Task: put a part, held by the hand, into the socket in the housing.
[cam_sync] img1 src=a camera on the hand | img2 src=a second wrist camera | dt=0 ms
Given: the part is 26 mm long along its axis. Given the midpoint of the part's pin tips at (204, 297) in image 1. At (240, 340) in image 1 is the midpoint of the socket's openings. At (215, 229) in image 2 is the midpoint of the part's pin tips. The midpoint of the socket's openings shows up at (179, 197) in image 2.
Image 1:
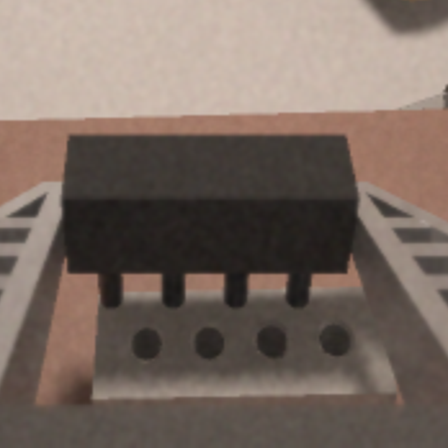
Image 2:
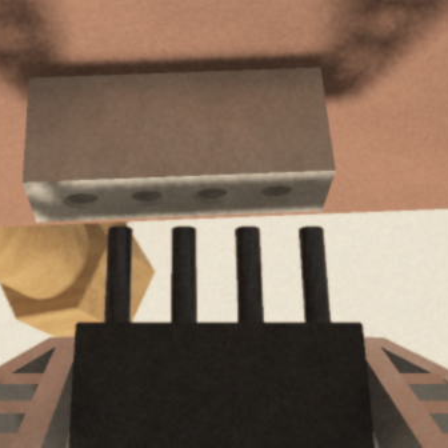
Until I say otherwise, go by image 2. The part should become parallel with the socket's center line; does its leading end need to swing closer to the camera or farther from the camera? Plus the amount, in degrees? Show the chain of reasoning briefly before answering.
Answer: Leading end at (215, 229)
20 mm back along its center line: (219, 403)
If it were straight, that would be at (226, 401)
The difference has a component of 2.6 px farther from the camera
At about 1.74 px/mm, that's 2.6 / 1.74 = 1.5 mm
Its tail end leans asin(1.5 / 20) = 4° that way, so its leading end points closer to the camera
So: farther, 4°

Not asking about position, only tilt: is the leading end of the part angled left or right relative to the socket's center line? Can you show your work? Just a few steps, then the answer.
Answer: Leading end at (215, 229)
20 mm back along its center line: (219, 403)
If it were straight, that would be at (226, 401)
The difference has a component of 7.5 px left
At about 8.78 px/mm, that's 7.5 / 8.78 = 0.9 mm
Its tail end leans asin(0.9 / 20) = 3° that way, so its leading end points right
So: right

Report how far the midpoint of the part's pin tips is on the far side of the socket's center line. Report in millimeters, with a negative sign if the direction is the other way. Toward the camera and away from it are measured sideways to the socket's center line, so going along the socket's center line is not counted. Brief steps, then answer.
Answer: Image 2: leading end at (215, 229), socket at (179, 197)
Image 1: leading end at (204, 297), socket at (240, 340)
Let g be the gap along the axis, d the offset away from image 2's camera, and s the offset to the right in image 2
s ≈ 4.3 mm
In image 2 it looks 4.1 mm out along the axis: 0.93 g + 0.37 d - 0.01 s = 4.1
In image 1 it looks 4.6 mm out along the axis: 0.42 g + 0.9 d - 0.1 s = 4.6
Solving: g = 2.7 mm, d = 4.3 mm
So: 4.3
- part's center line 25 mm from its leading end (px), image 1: (208, 169)
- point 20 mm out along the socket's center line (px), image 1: (241, 255)
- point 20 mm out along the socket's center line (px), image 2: (186, 369)
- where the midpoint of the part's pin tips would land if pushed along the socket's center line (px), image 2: (214, 208)
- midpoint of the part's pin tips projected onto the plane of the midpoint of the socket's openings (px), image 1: (204, 307)
